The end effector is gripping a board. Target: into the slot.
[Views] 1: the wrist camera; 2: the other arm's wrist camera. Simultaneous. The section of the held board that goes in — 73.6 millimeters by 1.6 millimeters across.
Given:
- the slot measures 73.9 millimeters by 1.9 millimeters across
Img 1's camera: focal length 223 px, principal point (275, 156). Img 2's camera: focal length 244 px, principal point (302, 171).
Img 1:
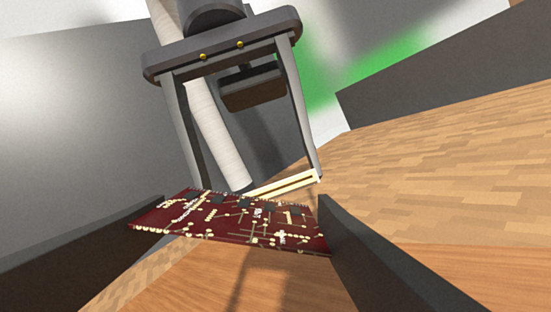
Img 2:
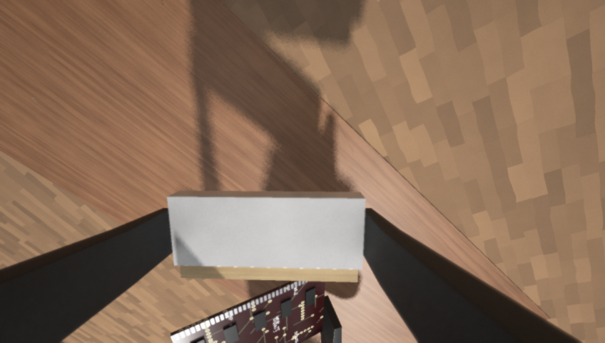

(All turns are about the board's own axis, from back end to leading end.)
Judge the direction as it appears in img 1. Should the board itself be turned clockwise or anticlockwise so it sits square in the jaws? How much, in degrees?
9° anticlockwise

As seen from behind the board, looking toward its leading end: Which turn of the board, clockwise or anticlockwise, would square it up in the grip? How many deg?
9° anticlockwise

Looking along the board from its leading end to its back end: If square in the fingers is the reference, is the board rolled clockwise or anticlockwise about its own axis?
Anticlockwise

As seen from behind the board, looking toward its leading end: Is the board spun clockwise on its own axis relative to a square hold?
Yes
